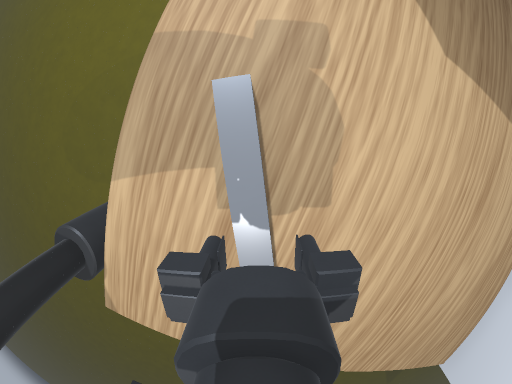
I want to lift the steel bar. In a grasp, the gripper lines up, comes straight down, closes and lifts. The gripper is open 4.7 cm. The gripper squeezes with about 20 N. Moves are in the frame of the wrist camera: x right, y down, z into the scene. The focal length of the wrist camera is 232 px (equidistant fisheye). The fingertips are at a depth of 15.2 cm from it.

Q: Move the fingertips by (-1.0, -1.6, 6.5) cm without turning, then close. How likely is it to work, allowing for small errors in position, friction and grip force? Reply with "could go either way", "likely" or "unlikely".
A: could go either way

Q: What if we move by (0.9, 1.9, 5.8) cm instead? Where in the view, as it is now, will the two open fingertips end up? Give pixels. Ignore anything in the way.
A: (243, 255) and (293, 254)

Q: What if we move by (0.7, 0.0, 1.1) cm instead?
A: (237, 247) and (302, 246)

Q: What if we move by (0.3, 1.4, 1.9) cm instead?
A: (232, 262) and (293, 261)

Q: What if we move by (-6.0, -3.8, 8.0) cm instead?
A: (178, 194) and (222, 193)

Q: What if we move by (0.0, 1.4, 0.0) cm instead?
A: (226, 269) and (294, 269)

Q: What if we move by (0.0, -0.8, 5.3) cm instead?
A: (233, 227) and (285, 227)

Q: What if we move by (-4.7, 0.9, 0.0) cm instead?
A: (161, 260) and (225, 263)
